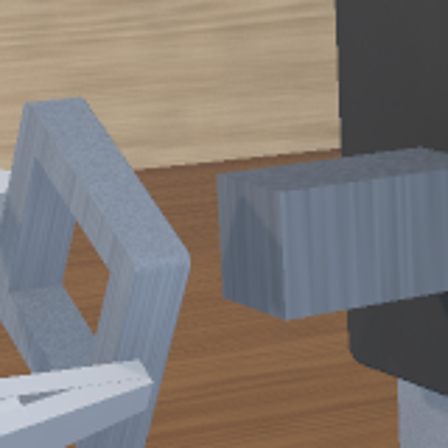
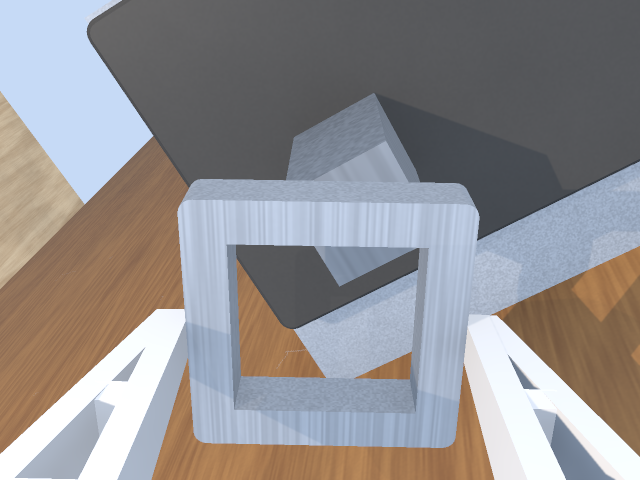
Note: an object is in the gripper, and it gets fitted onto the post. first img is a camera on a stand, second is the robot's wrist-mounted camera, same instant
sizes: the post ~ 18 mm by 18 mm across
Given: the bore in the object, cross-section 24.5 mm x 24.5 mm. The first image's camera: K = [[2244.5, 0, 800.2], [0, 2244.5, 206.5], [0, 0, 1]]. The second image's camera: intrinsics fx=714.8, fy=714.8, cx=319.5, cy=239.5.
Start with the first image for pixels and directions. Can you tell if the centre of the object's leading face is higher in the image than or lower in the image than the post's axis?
Lower

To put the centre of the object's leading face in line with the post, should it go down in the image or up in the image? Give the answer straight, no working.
Up

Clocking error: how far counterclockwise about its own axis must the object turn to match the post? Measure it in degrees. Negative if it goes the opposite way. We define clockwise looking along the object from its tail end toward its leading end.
30

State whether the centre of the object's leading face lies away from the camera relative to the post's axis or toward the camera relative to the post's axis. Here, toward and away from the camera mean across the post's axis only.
Away
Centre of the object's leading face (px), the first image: [112, 273]
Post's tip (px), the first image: [250, 246]
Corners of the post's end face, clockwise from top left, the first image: [216, 174], [280, 192], [285, 320], [222, 297]
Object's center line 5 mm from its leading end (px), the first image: [77, 279]
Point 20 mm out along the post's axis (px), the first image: [115, 267]
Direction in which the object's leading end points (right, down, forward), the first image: [0.74, -0.13, 0.66]
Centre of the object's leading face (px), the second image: [326, 303]
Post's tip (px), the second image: [361, 216]
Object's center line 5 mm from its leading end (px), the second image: [326, 321]
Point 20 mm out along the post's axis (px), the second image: [367, 273]
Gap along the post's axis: 17.0 mm
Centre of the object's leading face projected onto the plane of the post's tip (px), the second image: [327, 252]
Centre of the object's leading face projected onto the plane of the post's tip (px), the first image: [225, 256]

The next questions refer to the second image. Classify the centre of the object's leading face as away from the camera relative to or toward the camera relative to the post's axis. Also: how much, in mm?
5.9 mm away
